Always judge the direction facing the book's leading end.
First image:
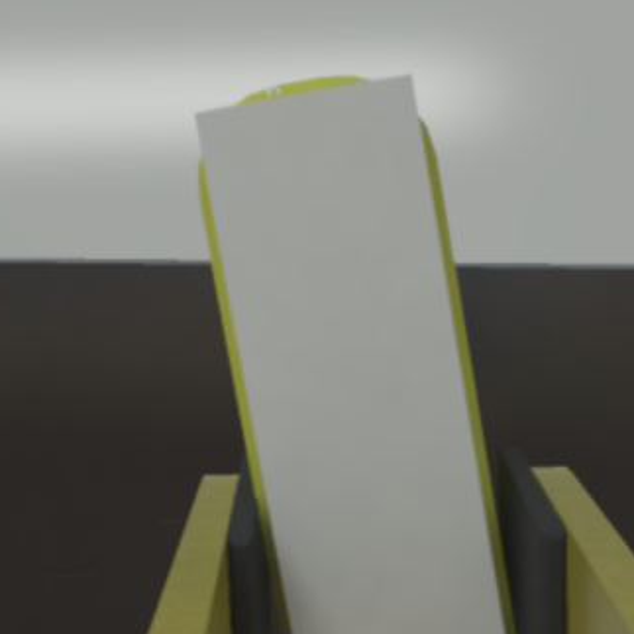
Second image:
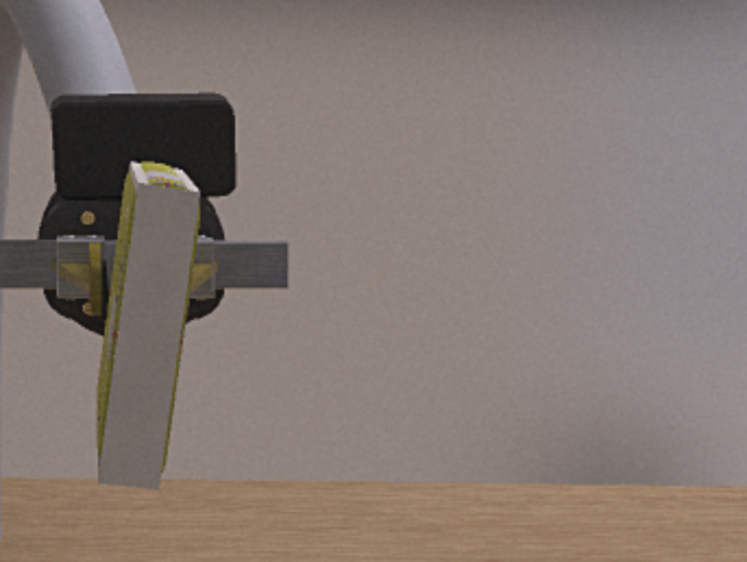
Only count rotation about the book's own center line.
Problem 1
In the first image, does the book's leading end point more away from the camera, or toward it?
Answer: away
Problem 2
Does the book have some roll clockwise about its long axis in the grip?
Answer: yes
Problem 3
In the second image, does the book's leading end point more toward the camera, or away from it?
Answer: toward
